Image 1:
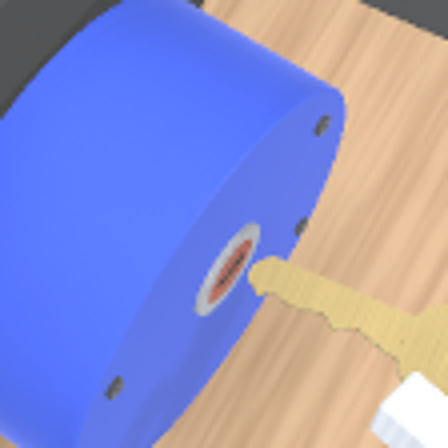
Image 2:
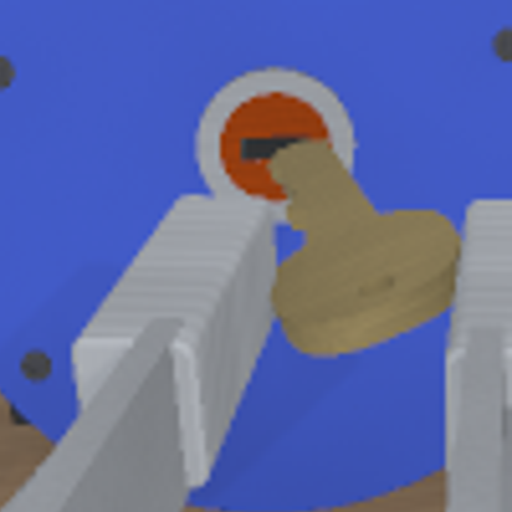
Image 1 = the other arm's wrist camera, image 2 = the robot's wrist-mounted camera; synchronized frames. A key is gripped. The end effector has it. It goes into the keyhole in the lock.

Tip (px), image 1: (250,271)
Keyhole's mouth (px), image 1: (230,271)
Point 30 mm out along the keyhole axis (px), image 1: (360,354)
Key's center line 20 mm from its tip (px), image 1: (344,312)
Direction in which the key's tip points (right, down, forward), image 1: [-0.91, -0.40, 0.15]
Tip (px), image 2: (293,155)
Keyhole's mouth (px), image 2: (275,147)
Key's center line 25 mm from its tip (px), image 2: (332,220)
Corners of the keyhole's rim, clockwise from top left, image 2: (240,138), (309,134), (310,156), (241,160)
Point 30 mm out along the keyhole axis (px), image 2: (269,221)
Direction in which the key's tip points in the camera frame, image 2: [-0.36, -0.29, 0.89]
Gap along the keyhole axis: 3.1 mm
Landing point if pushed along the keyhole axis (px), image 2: (293,148)
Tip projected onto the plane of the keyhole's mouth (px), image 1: (237,262)
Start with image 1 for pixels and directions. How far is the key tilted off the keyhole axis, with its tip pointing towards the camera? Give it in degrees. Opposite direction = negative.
6
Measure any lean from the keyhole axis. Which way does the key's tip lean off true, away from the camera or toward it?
Toward
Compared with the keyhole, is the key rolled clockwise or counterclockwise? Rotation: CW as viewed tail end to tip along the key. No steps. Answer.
Counterclockwise
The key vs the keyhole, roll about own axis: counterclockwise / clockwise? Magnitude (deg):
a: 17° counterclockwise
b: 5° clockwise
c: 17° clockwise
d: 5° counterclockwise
a
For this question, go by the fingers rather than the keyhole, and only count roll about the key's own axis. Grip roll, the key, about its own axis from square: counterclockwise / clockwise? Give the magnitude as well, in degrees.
18° counterclockwise
